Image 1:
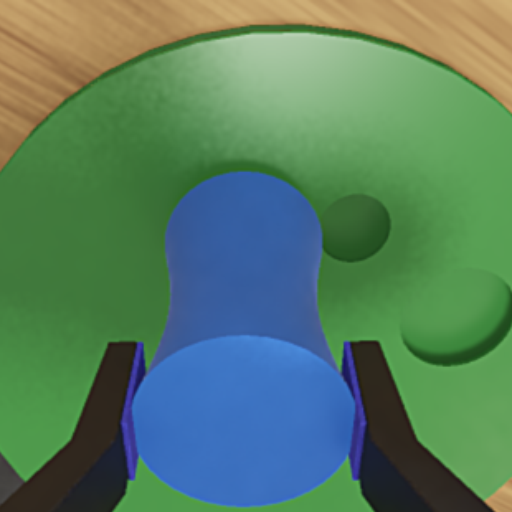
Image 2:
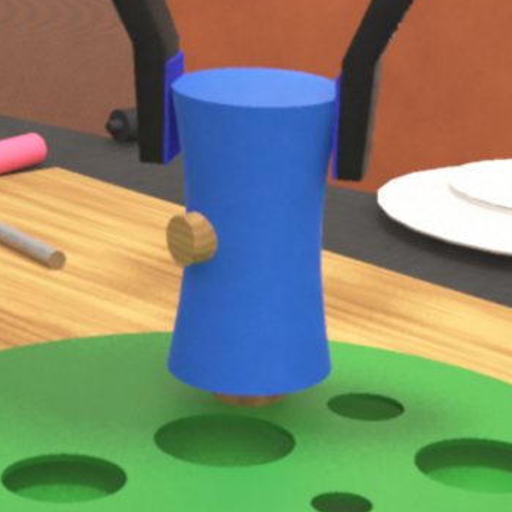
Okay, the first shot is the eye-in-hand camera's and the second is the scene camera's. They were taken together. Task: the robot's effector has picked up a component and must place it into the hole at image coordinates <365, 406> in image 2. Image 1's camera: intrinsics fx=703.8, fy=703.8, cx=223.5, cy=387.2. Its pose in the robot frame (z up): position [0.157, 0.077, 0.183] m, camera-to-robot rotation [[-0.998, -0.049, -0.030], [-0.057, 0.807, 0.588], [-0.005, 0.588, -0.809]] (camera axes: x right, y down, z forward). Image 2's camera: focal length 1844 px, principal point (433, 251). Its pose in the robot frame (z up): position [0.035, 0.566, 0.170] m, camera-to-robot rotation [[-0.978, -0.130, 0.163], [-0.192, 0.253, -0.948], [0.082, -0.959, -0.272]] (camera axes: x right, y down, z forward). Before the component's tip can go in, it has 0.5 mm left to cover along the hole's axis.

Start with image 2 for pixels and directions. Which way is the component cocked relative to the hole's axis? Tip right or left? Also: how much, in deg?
1° right
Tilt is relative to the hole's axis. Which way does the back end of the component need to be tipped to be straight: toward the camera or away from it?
The back end needs to be tipped away from the camera.
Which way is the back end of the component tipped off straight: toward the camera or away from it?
The back end is tipped toward the camera.
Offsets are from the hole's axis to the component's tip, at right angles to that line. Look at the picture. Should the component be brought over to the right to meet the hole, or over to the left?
right
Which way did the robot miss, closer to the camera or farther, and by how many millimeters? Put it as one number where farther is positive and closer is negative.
+3.6 mm
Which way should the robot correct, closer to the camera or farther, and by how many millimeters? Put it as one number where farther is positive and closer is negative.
-3.6 mm
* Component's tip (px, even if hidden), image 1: (243, 235)
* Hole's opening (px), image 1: (354, 229)
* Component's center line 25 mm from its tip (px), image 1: (243, 283)
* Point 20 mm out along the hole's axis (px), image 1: (366, 263)
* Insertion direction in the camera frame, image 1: [0.00, -0.59, 0.81]
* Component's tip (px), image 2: (248, 392)
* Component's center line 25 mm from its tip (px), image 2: (251, 296)
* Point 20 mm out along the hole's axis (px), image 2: (371, 329)
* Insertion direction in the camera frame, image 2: [-0.08, 0.96, 0.27]
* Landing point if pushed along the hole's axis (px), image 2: (248, 394)
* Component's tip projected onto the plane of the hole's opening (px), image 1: (243, 234)
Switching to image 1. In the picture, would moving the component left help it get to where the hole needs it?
No
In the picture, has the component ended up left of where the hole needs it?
Yes
